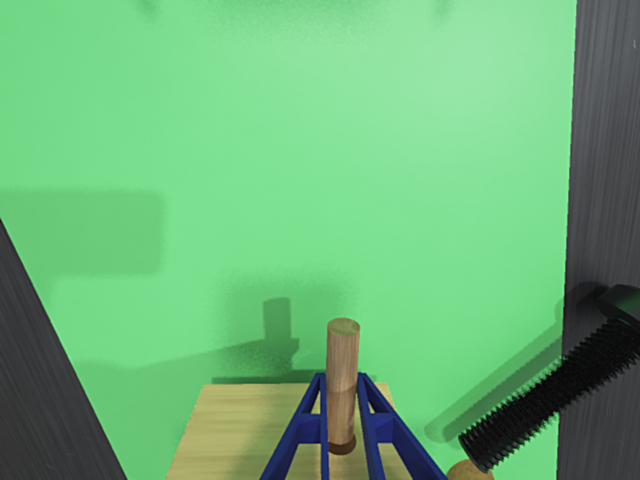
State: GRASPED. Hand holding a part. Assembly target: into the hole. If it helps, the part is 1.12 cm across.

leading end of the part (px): [338, 431]
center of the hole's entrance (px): [339, 439]
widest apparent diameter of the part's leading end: 29 px
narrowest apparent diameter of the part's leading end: 25 px
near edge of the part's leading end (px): [338, 444]
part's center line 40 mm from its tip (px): [342, 342]
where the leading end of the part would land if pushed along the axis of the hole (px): [338, 435]
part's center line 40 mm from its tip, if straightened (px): [344, 340]

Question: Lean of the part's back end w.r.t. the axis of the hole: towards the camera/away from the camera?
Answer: towards

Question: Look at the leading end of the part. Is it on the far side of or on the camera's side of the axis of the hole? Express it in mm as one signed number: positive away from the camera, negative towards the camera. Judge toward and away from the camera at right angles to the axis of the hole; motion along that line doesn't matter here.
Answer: 2

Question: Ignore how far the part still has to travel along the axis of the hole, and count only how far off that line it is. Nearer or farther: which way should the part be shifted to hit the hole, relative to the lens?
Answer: Nearer
